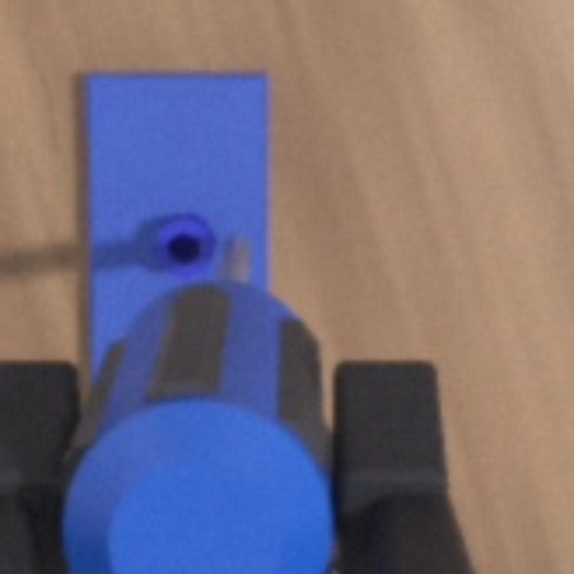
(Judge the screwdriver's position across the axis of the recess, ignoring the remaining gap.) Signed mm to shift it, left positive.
5.5 mm
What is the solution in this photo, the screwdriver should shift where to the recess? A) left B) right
A
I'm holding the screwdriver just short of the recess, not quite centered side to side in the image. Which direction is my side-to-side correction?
Leftward.
